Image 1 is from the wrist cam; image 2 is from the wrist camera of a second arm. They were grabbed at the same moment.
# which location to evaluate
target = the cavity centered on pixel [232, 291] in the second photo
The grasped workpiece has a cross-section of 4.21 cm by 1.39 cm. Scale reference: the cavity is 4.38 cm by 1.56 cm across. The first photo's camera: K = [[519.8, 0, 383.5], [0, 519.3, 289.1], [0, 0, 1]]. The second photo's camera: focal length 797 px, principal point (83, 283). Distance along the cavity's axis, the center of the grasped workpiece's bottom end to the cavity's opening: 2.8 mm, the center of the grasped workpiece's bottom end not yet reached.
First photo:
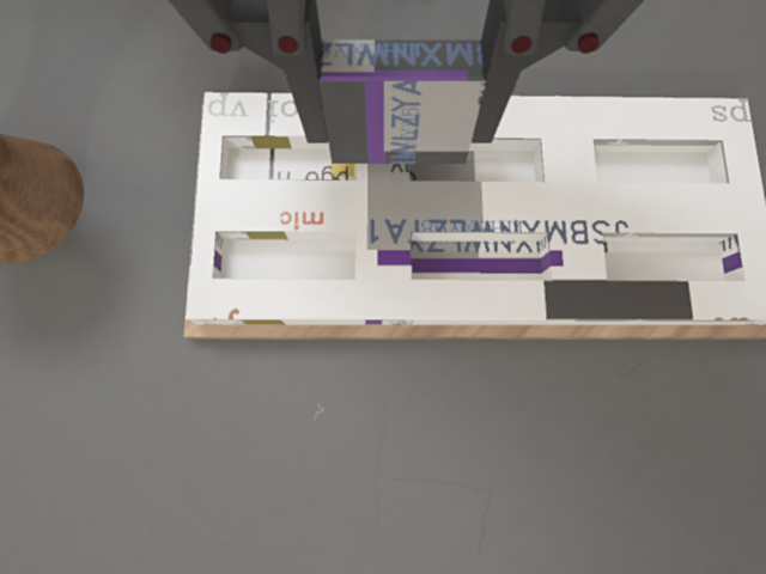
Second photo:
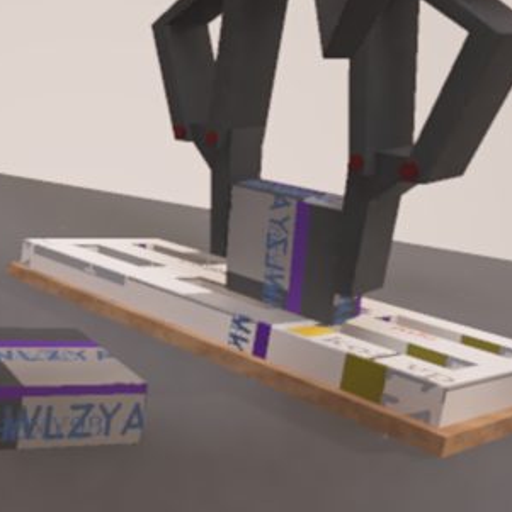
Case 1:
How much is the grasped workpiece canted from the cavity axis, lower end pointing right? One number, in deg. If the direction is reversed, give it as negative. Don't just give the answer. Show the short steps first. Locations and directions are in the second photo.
Lower end at (288, 303)
30 mm back along its center line: (297, 211)
If it were straight, that would be at (305, 210)
The difference has a component of 8.3 px left
At about 3.36 px/mm, that's 8.3 / 3.36 = 2.5 mm
Its back end leans asin(2.5 / 30) = 5° that way, so its lower end points right
=> 5
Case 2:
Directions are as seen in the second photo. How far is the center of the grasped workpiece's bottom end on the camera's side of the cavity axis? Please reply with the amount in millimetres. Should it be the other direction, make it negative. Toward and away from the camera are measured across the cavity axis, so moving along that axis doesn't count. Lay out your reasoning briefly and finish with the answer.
The second photo: lower end at (288, 303), cavity at (232, 291)
The first photo: lower end at (398, 147), cavity at (476, 159)
Let g be the gap along the axis, d the offset away from the second photo's camera, and s the offset to the right in the second photo
s ≈ 18.7 mm
In the second photo it looks -0.8 mm out along the axis: 0.98 g + 0.19 d - 0.01 s = -0.8
In the first photo it looks -24.5 mm across the axis (right is positive): 0.88 d - 0.48 s = -24.5
Solving: g = 2.8 mm, d = -17.6 mm
=> 17.6
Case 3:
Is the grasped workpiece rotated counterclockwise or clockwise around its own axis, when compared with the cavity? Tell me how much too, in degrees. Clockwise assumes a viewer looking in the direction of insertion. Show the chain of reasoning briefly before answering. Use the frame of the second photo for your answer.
Across its lower end, its midline runs from (240, 286) to (343, 322)
Matched to the cavity, that would run from (240, 286) to (343, 322)
So it's rolled about 0°
=> 0 degrees
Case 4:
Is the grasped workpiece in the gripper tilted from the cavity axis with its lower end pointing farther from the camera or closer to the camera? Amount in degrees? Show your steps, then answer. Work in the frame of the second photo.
If it were straight, the grasped workpiece would be seen about 79° from end-on
It's seen about 70° from end-on
Its back end leans 79 - 70 = 9° closer to the camera, so its lower end points farther from the camera
=> 9 degrees farther
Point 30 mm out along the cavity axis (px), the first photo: (498, 107)
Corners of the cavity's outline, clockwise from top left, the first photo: (409, 136), (541, 137), (544, 182), (409, 181)
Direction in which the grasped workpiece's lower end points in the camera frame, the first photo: [0.00, 0.38, 0.93]
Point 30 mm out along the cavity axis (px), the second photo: (246, 205)
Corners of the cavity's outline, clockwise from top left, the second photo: (171, 277), (201, 276), (297, 307), (267, 309)
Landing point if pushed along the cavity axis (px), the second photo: (287, 311)
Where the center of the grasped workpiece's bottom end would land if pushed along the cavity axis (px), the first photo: (397, 151)
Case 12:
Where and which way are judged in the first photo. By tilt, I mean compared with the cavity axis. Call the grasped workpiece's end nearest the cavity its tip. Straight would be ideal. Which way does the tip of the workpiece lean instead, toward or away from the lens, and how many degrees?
Toward the lens, 9°
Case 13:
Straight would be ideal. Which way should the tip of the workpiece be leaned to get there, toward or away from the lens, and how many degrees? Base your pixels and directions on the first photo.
Away from the lens, 9°
